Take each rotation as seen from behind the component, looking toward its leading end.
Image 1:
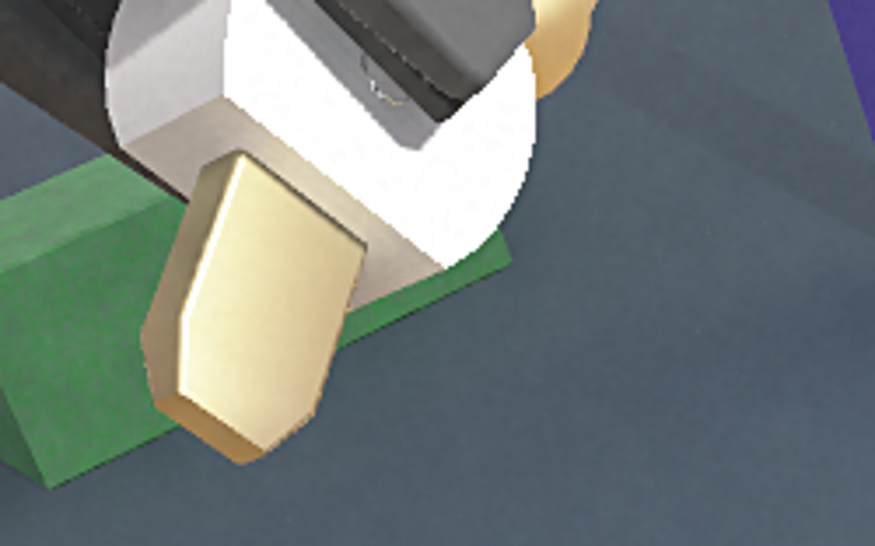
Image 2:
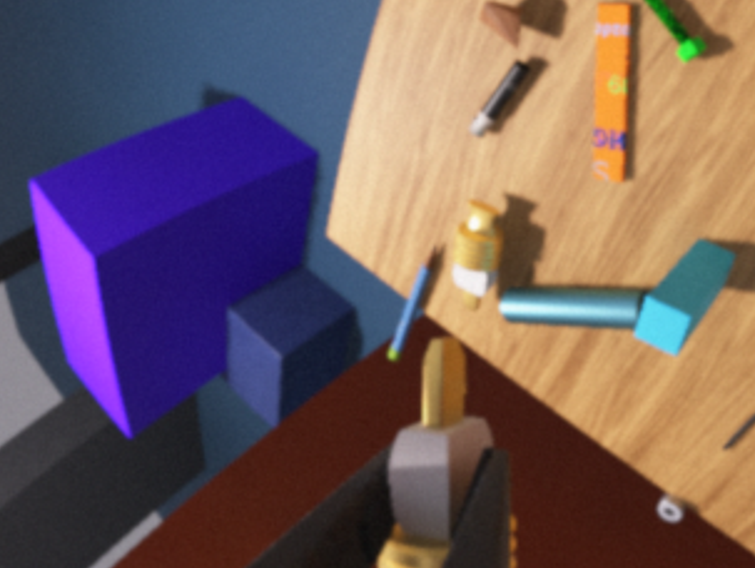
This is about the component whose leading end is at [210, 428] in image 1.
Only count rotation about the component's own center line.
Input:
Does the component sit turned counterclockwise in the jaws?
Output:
Yes

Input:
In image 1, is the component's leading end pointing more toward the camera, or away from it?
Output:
Toward

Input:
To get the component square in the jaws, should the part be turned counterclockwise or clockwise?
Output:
Clockwise
